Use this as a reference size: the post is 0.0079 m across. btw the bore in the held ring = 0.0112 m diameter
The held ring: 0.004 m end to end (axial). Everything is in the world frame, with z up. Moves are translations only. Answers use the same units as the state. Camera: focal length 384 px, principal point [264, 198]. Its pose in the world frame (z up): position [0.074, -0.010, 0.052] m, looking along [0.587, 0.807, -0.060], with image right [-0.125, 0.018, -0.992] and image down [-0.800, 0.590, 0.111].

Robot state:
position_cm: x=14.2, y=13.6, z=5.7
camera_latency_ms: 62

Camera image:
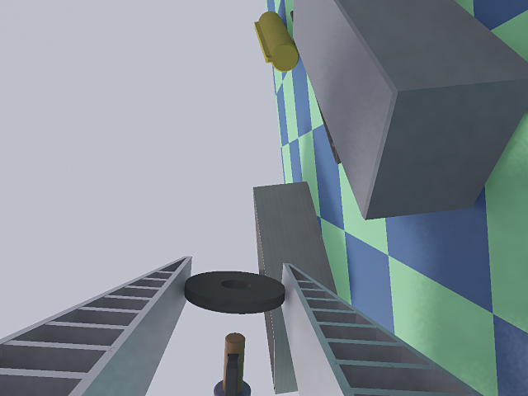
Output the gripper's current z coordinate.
5.7 cm
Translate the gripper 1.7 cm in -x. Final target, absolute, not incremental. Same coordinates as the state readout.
x=12.5, y=13.6, z=5.7
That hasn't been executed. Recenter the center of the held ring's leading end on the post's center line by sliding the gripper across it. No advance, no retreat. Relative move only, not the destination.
x=0.1, y=0.1, z=-0.1
